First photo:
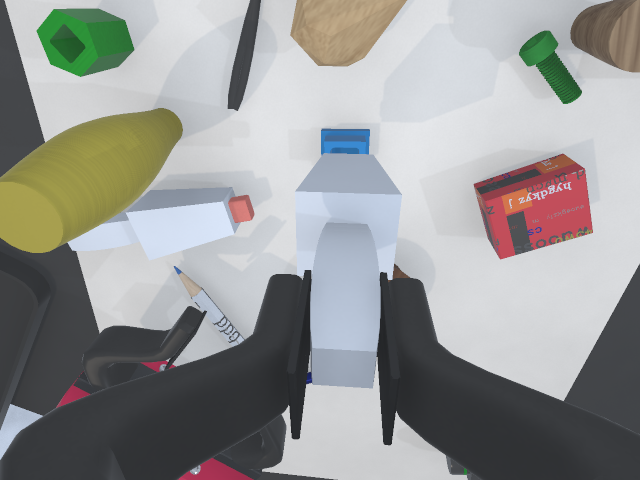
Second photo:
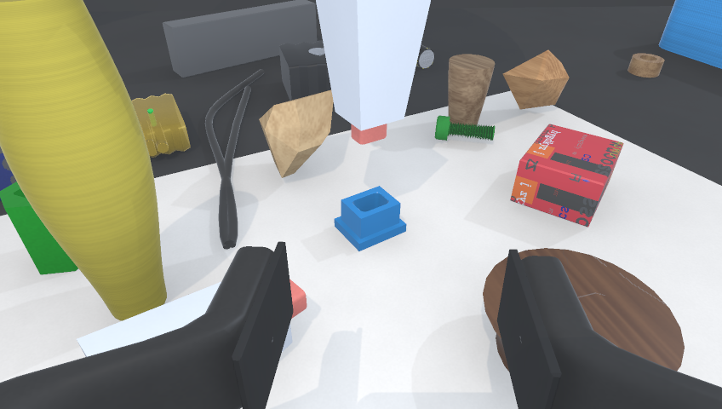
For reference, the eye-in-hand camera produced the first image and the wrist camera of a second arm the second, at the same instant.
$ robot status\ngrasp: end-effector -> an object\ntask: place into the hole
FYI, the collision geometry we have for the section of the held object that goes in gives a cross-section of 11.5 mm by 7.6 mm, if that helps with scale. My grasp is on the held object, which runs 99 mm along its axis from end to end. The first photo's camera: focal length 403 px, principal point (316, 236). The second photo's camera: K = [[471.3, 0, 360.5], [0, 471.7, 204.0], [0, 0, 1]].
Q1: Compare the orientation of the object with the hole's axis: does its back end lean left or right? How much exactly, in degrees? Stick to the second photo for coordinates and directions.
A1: 0 degrees
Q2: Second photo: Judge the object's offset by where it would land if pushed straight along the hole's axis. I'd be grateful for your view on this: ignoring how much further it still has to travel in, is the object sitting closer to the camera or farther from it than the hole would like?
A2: farther
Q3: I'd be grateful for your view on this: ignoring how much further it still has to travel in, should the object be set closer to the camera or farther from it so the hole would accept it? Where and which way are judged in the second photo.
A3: closer
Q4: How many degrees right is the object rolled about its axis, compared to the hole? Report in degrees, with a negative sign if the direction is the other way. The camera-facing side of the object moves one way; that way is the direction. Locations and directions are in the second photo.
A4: -1
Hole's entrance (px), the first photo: (344, 157)
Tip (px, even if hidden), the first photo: (347, 168)
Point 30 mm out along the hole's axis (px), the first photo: (343, 183)
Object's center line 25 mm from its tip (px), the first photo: (347, 194)
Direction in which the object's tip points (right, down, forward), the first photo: [0.08, -0.49, 0.87]
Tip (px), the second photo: (368, 137)
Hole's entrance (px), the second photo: (370, 201)
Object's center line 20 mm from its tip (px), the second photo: (369, 83)
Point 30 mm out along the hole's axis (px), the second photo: (372, 130)
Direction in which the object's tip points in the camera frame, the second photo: [-0.01, 0.81, 0.58]
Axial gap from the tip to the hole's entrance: 25.1 mm
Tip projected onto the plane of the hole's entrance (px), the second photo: (367, 195)
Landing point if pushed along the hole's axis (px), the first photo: (348, 148)
